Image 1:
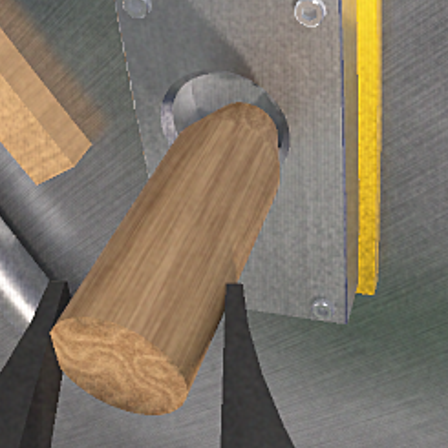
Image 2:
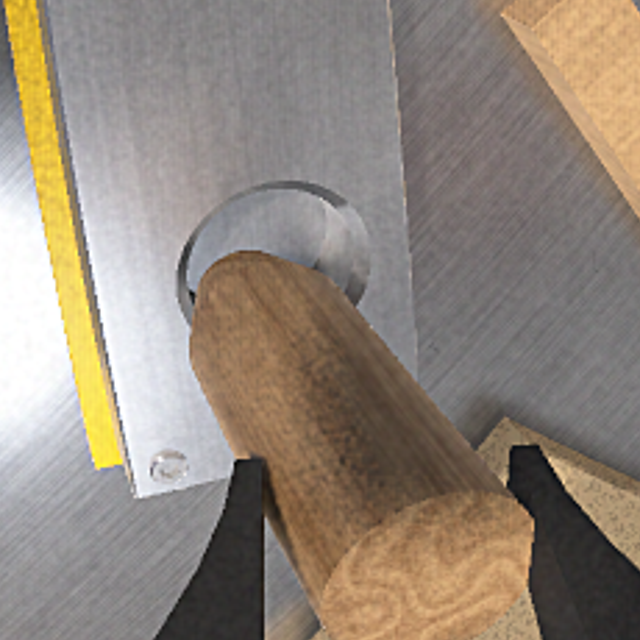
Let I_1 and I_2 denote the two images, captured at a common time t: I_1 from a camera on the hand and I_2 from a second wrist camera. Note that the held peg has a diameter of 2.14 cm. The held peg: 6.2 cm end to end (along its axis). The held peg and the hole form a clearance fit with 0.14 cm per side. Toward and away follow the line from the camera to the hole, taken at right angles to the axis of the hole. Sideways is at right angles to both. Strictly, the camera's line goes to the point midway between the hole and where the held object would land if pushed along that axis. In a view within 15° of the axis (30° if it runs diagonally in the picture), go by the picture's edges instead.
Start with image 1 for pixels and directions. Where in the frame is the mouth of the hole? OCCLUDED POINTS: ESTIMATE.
(223, 129)
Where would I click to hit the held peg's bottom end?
(245, 130)
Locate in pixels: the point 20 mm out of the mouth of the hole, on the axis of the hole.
(189, 188)
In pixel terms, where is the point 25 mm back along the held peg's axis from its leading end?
(202, 208)
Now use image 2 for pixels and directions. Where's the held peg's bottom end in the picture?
(243, 293)
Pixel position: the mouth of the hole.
(276, 273)
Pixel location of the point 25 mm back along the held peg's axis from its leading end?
(303, 387)
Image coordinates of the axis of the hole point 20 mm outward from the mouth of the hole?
(325, 342)
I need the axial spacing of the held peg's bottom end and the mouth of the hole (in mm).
1
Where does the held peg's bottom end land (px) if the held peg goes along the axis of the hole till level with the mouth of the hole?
(241, 289)
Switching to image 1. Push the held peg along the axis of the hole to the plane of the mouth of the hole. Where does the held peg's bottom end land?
(247, 127)
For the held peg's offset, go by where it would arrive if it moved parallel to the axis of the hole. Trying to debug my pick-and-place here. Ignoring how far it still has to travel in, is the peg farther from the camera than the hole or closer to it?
Closer
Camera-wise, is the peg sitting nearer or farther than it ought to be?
nearer
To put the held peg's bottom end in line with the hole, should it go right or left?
left
